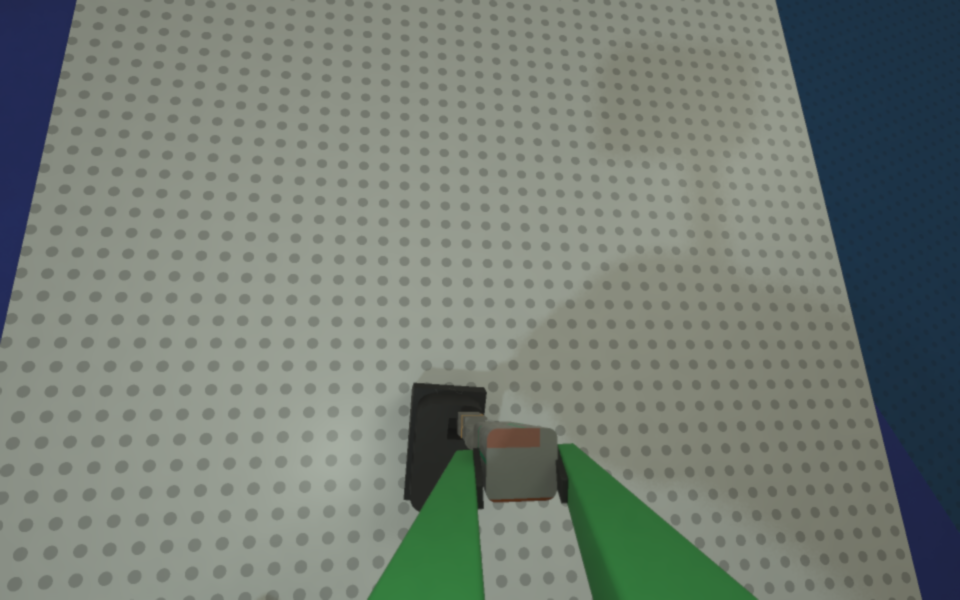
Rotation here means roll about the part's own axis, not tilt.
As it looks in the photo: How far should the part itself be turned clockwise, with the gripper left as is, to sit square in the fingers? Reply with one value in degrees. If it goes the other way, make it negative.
-4.5
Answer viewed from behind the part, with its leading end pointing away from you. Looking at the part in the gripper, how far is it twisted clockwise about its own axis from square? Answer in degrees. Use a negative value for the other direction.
4.5
